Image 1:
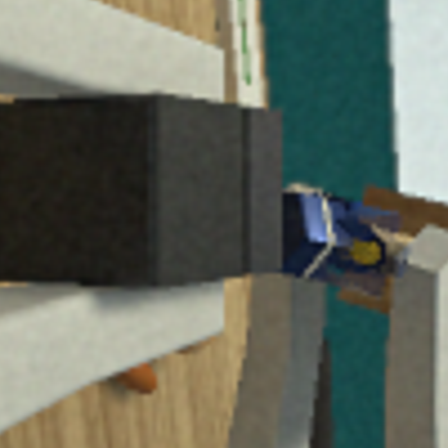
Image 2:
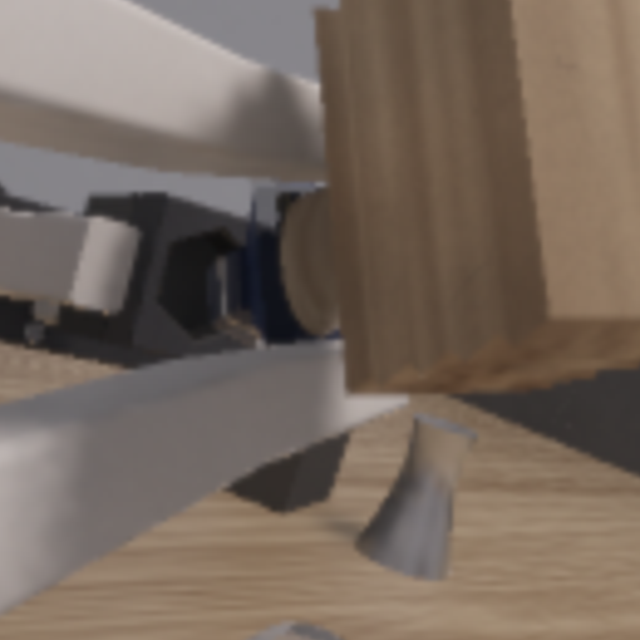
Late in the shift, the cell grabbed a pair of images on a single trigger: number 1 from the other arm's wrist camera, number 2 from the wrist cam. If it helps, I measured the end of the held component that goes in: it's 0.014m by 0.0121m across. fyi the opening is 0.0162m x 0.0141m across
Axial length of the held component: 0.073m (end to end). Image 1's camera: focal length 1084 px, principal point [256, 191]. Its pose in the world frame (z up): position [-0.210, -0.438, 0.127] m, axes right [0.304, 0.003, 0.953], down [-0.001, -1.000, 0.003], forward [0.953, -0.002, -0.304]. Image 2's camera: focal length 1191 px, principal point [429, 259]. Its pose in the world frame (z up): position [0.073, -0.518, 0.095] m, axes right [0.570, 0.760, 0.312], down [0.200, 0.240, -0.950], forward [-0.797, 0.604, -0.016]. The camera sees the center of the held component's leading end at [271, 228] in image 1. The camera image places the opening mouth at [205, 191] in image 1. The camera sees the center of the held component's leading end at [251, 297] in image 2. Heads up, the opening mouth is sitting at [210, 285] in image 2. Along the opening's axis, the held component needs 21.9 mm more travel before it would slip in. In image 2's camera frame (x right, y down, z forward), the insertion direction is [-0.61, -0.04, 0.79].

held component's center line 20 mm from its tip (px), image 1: [351, 245]
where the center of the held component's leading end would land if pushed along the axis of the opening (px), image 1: [194, 233]
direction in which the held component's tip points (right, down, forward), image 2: [-0.51, 0.23, 0.83]
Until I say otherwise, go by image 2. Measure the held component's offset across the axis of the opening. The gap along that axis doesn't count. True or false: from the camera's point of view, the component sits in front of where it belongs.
True
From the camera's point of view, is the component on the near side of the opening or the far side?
The near side.
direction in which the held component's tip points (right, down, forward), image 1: [-0.65, -0.17, -0.74]
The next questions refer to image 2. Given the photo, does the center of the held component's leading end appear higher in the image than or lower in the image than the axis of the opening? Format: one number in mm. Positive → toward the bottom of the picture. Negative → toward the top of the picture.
+1
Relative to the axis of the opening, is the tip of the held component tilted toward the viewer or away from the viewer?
away
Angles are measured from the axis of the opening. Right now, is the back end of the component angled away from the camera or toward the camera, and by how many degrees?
Toward the camera, 8 degrees
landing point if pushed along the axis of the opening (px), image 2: [173, 287]
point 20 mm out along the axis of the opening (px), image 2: [282, 294]
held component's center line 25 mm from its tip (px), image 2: [340, 250]
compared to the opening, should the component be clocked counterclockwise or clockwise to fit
clockwise
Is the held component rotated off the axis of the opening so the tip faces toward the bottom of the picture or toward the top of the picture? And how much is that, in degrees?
15 degrees down
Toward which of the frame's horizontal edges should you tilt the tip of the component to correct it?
Toward the top edge
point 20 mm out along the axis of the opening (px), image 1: [275, 191]
